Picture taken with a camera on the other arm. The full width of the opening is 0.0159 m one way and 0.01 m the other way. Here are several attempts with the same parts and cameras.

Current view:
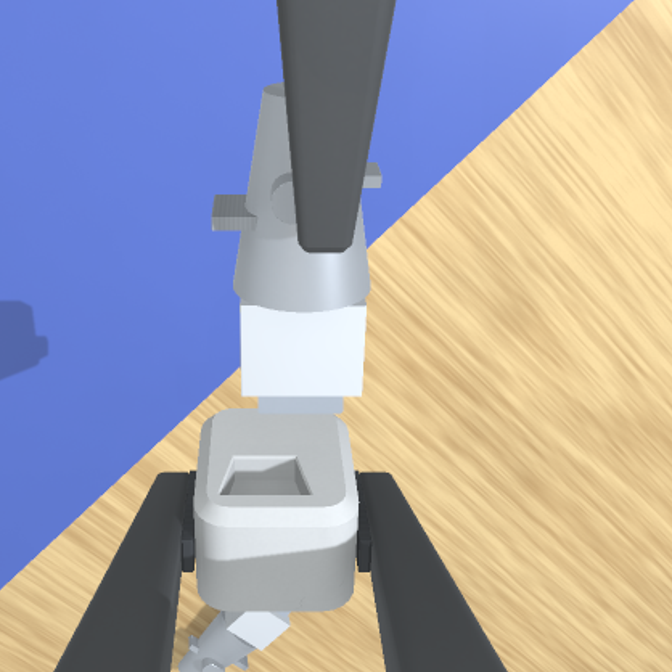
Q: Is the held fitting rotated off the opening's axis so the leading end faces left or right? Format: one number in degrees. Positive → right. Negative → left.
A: 0
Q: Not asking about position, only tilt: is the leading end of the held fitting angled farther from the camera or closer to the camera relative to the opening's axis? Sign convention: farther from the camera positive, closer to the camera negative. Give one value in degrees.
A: 0
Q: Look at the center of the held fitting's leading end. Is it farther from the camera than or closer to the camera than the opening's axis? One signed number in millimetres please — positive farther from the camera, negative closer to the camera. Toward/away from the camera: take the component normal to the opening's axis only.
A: -4
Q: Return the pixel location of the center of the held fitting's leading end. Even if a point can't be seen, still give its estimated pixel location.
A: (299, 399)
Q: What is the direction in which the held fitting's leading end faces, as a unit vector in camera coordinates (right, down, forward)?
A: [0.00, 0.91, 0.41]

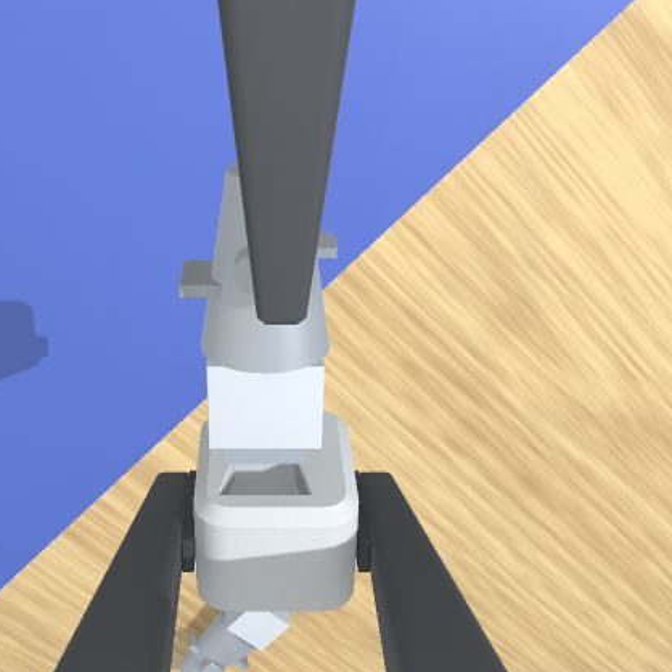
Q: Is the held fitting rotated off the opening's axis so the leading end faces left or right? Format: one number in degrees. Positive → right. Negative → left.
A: 0
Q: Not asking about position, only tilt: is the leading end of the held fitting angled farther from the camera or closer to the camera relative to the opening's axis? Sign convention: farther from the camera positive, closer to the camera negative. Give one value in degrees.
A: 0
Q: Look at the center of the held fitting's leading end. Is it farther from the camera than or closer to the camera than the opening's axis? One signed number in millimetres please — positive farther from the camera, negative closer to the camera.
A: 0
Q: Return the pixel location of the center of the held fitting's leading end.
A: (264, 449)
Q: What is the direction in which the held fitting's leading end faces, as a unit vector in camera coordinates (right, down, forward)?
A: [0.00, 0.91, 0.41]

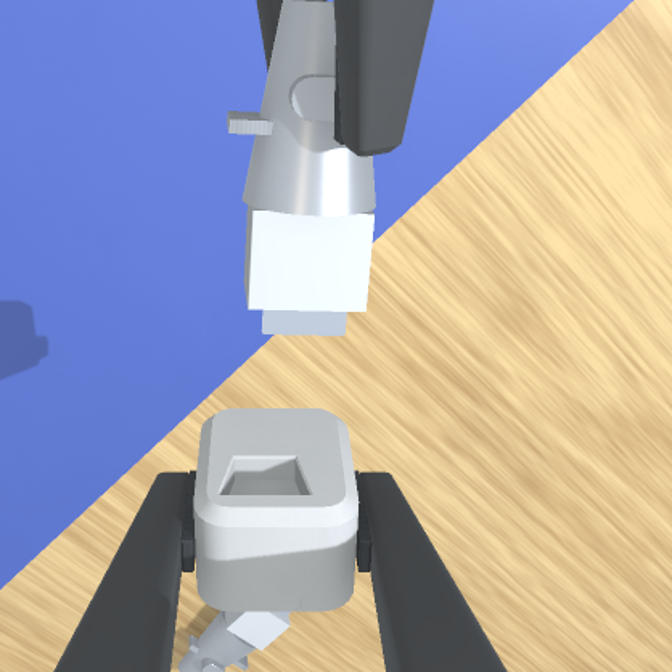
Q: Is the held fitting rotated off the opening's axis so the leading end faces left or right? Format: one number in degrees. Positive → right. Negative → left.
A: -3
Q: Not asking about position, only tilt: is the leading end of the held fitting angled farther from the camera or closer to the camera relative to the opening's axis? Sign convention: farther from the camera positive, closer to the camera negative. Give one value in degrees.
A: -8
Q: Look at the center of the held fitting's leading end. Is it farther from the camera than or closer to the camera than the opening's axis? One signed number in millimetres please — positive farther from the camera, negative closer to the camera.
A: 2
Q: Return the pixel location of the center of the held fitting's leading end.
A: (300, 326)
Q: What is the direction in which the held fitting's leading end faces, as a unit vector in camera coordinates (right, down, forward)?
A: [-0.05, 0.96, 0.28]
